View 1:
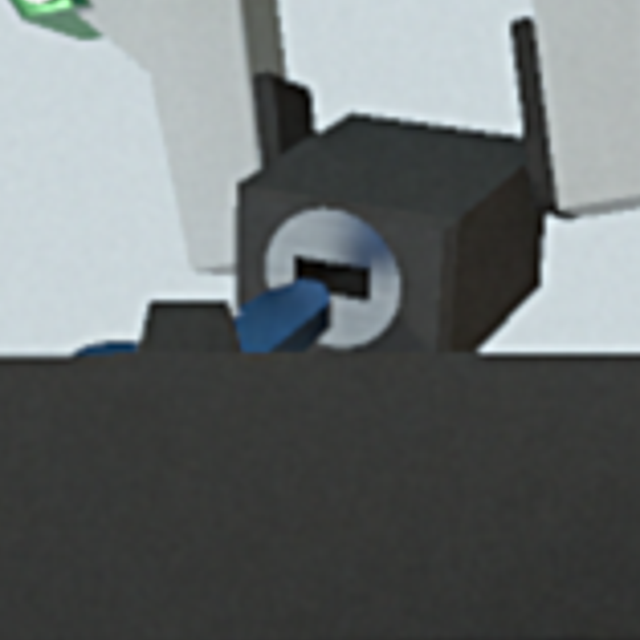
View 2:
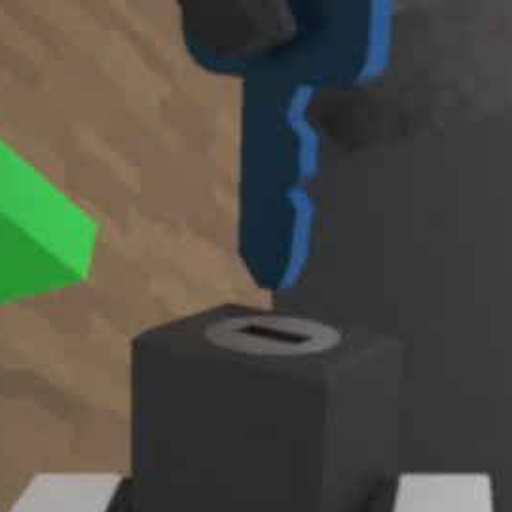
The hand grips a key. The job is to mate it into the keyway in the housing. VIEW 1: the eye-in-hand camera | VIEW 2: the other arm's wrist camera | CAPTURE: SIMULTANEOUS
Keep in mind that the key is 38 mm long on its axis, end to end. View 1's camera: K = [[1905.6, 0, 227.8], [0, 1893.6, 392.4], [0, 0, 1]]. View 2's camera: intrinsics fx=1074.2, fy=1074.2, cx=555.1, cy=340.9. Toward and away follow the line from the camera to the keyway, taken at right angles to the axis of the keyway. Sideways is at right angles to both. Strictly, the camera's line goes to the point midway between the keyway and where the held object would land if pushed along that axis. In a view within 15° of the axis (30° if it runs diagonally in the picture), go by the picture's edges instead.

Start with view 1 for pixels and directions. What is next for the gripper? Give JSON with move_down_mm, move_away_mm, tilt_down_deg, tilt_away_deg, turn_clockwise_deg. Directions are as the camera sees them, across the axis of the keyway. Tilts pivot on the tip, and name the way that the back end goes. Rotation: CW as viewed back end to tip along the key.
{"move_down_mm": 0.0, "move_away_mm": 0.0, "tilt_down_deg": 0, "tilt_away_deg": 0, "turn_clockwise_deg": 0}
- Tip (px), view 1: [309, 296]
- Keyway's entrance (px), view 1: [332, 278]
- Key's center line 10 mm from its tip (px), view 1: [259, 336]
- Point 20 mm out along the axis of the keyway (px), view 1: [230, 358]
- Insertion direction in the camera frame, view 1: [0.45, -0.37, 0.82]
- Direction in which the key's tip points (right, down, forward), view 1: [0.45, -0.37, 0.82]
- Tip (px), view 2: [275, 287]
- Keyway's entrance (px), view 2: [273, 334]
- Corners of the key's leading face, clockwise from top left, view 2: [258, 288], [273, 283], [291, 286], [276, 291]
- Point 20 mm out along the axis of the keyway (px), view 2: [280, 125]
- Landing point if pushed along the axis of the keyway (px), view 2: [273, 334]
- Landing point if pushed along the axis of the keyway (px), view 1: [332, 278]
